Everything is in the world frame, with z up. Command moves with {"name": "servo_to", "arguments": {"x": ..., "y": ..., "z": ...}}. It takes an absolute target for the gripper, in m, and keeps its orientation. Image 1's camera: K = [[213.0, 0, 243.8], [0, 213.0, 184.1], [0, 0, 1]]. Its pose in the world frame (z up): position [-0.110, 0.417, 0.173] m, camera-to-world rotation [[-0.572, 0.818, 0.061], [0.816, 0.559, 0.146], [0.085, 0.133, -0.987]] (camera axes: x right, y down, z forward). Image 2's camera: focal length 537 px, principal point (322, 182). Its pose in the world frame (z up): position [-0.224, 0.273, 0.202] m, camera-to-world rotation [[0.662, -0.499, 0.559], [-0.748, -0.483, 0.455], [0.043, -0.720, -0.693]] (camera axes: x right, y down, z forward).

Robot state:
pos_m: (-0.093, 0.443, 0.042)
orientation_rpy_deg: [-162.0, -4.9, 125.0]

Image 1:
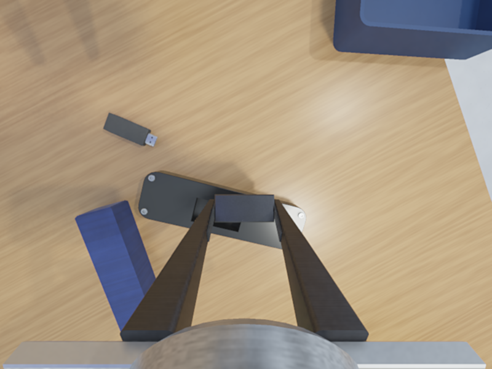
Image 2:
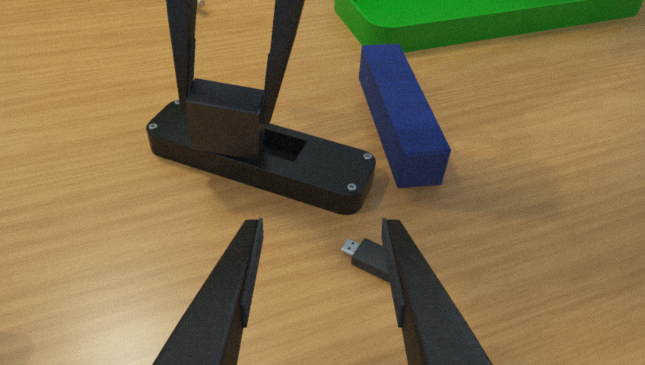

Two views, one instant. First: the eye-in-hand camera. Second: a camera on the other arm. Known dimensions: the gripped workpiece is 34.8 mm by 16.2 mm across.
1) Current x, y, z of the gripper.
(-0.093, 0.443, 0.042)
